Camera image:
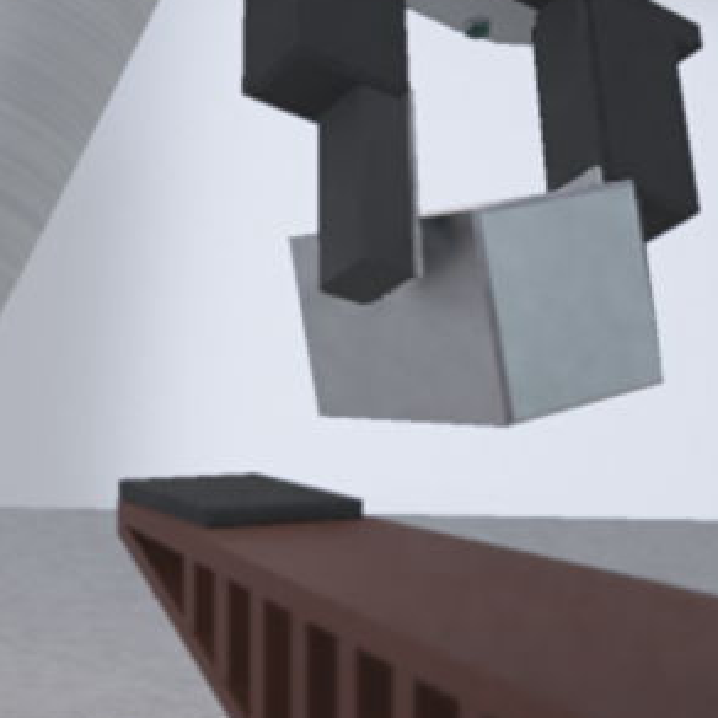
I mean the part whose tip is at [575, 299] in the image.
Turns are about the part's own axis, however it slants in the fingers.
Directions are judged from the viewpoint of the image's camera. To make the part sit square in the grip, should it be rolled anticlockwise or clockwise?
Clockwise
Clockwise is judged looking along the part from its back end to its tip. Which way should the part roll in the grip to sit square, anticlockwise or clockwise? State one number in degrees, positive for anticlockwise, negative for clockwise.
+25.5
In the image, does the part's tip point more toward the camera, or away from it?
Toward
